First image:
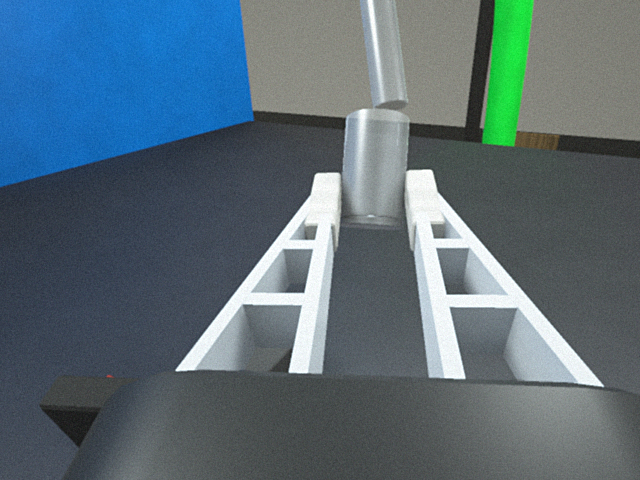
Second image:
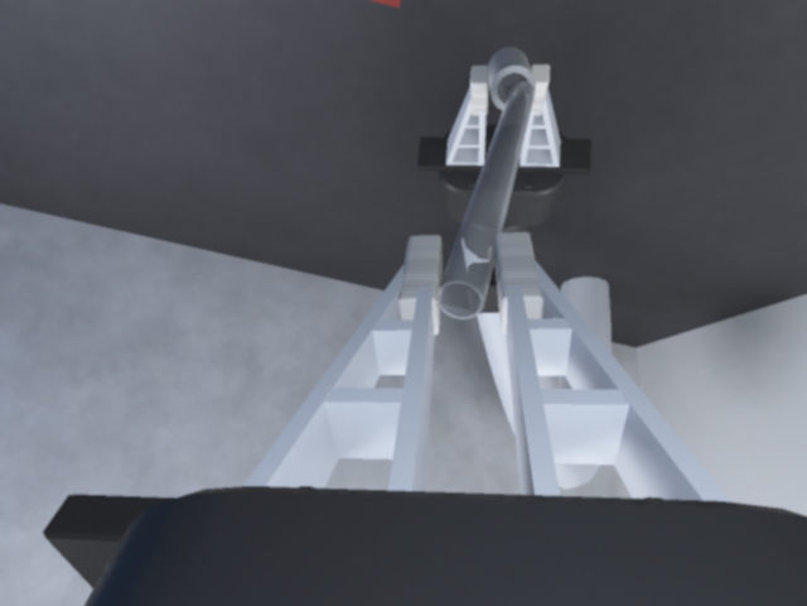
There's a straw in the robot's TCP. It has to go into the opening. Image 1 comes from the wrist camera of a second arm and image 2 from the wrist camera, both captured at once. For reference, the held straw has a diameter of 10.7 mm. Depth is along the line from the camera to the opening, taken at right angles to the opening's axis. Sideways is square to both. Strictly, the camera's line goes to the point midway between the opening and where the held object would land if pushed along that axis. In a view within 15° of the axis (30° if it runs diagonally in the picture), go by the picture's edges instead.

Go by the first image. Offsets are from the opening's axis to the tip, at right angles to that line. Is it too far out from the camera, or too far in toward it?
Too far in toward the camera, 0.9 mm.

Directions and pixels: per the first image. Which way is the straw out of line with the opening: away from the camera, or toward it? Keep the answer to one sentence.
It is out of line toward the camera.

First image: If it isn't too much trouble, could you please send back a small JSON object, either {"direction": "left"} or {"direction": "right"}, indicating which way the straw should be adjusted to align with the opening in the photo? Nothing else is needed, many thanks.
{"direction": "left"}

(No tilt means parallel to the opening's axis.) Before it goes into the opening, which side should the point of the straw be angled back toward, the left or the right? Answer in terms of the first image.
It should be angled back toward the left.

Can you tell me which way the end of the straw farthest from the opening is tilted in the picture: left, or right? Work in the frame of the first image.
Left
